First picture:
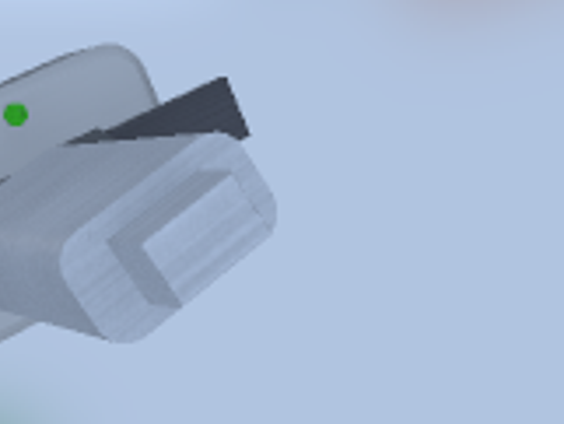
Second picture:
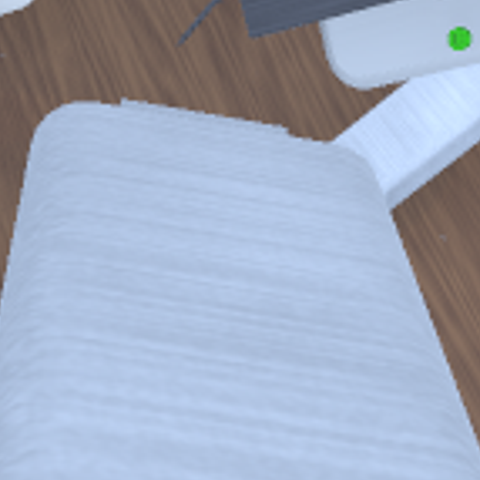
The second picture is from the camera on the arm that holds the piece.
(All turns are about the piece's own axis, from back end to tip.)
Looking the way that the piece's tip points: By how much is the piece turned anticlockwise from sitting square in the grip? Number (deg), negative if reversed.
-11

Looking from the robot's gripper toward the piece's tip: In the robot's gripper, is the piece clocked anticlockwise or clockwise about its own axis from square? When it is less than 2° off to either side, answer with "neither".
Clockwise

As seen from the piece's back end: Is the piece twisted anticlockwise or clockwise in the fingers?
Clockwise

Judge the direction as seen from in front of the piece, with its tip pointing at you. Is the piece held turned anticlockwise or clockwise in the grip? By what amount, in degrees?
11° anticlockwise
